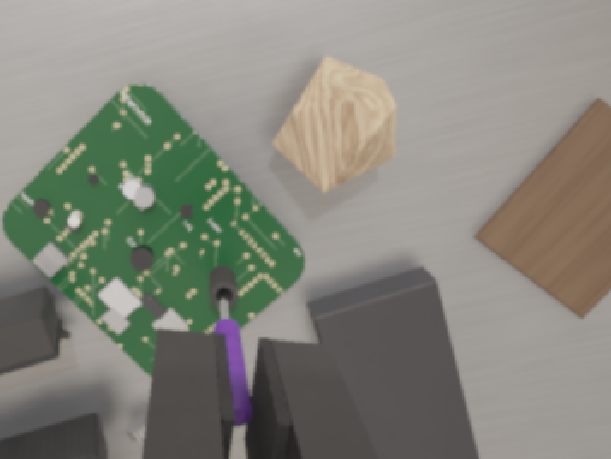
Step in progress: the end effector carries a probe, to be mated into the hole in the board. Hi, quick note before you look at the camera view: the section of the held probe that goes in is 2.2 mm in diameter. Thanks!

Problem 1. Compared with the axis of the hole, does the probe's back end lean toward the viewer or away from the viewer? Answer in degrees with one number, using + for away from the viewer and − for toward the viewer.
0

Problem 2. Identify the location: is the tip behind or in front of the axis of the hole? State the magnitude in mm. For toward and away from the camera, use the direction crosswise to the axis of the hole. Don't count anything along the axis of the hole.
0 mm

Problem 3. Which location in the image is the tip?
(222, 299)

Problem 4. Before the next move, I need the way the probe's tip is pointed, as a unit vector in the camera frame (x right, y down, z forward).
[0.06, -0.35, 0.94]

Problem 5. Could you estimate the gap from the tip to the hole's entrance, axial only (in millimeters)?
2

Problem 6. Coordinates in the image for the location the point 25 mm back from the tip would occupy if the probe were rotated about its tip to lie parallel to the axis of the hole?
(226, 331)

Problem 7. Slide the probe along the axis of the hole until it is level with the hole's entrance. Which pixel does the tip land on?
(222, 297)
